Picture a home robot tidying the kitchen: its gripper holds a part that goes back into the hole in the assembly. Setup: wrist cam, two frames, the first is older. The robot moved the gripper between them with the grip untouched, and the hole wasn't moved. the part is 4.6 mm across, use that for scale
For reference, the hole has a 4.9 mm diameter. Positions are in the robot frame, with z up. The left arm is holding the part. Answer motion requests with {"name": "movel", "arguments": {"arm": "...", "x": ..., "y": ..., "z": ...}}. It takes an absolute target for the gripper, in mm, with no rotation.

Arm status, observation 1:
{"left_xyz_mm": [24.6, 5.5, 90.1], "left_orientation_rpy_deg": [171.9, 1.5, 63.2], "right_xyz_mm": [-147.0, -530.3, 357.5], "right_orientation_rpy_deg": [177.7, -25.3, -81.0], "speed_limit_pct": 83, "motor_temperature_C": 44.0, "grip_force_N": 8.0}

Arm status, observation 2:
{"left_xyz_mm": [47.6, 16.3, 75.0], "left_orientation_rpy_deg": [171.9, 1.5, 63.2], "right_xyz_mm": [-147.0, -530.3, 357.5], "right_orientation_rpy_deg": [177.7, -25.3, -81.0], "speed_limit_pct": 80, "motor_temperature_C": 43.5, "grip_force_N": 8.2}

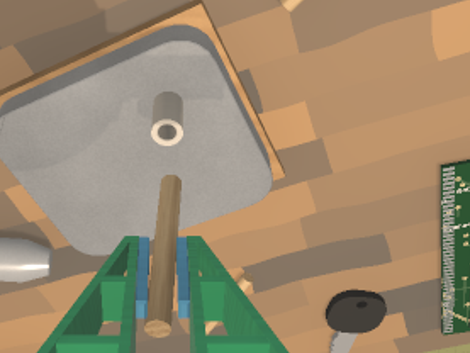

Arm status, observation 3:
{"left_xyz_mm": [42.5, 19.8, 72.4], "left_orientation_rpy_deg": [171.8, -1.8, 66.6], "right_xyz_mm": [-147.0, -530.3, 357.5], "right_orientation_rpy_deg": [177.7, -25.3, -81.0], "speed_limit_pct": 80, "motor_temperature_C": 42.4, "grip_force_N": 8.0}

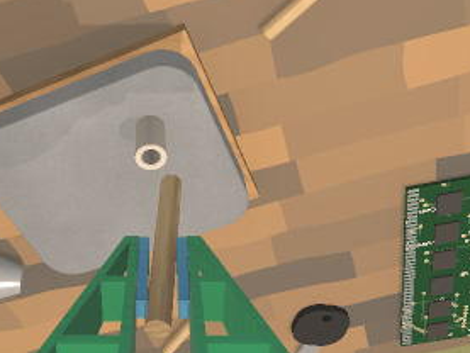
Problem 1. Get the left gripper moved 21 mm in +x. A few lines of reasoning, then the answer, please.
Now at [42.5, 19.8, 72.4]
Move by [21.0, 0.0, 0.0]
x: 42.5 + 21.0 = 63.5
y: 19.8 + 0.0 = 19.8
z: 72.4 + 0.0 = 72.4
Answer: {"name": "movel", "arguments": {"arm": "left", "x": 63.5, "y": 19.8, "z": 72.4}}
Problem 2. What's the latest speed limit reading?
80%
